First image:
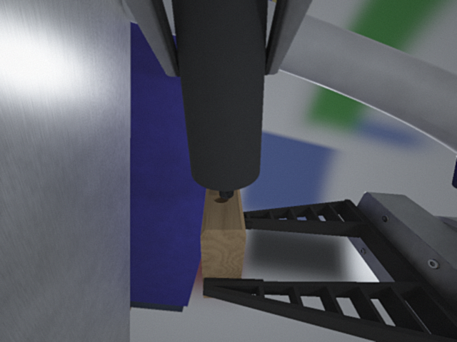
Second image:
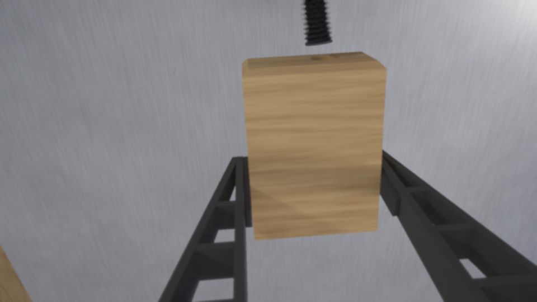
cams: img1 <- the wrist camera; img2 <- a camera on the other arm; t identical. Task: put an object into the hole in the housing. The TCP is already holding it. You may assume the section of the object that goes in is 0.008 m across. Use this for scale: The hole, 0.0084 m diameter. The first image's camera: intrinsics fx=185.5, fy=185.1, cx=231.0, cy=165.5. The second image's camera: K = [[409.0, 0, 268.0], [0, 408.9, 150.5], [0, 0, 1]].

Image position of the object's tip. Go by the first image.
(226, 194)
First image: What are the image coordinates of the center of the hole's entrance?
(221, 197)
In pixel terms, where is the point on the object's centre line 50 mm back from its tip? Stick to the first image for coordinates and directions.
(223, 93)
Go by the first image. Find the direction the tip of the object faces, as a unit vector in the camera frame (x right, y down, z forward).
[0.01, 0.83, 0.56]
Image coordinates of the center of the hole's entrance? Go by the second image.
(326, 57)
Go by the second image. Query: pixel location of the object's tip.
(318, 43)
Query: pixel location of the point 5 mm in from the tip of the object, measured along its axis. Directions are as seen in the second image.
(316, 25)
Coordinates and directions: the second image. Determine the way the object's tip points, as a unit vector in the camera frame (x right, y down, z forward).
[0.14, 0.94, 0.32]
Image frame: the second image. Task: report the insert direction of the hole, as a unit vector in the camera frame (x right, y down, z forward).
[0.05, 0.92, 0.38]
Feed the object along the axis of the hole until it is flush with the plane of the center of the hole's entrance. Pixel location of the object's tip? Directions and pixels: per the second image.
(318, 59)
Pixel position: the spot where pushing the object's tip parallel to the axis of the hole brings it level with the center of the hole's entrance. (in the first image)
(226, 200)
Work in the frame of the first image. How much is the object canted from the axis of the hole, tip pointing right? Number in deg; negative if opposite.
3
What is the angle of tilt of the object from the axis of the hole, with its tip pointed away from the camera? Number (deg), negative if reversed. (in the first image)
5
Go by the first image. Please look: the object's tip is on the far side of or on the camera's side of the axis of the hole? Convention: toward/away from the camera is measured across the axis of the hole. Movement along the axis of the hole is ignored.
Camera's side
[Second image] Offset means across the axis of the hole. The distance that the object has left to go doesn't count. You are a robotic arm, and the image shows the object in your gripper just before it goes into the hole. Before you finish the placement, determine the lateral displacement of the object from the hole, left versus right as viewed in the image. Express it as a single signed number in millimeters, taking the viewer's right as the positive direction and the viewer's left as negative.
-2 mm
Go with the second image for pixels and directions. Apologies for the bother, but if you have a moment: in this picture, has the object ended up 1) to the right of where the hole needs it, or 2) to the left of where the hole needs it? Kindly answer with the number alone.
2
